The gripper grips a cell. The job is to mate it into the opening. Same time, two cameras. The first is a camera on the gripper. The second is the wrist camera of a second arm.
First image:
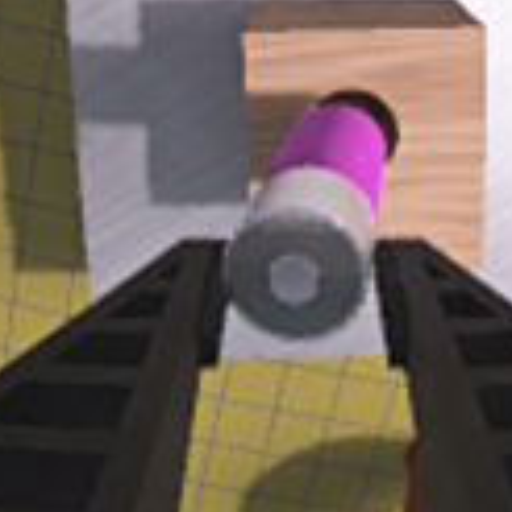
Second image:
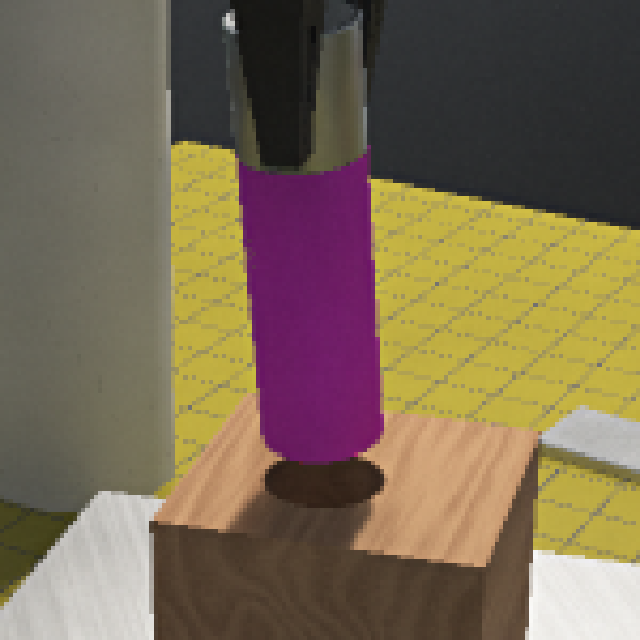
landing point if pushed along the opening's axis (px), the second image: [322, 488]
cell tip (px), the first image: [336, 152]

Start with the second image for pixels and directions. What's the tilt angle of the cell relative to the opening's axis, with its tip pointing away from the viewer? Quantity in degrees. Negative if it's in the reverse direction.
5

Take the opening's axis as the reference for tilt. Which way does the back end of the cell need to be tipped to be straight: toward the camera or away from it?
The back end needs to be tipped away from the camera.
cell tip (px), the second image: [322, 432]

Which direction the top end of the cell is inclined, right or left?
It is inclined to the left.

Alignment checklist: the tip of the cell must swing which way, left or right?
left
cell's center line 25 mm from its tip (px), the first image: [323, 189]
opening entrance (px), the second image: [324, 479]
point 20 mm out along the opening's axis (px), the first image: [356, 166]
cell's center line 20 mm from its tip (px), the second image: [314, 314]

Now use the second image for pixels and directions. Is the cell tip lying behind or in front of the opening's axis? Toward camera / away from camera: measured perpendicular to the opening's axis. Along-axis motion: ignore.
in front
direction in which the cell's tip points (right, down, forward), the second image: [0.03, 0.87, 0.50]
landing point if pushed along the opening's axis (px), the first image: [334, 138]
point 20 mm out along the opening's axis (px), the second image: [326, 359]
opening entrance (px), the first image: [350, 135]
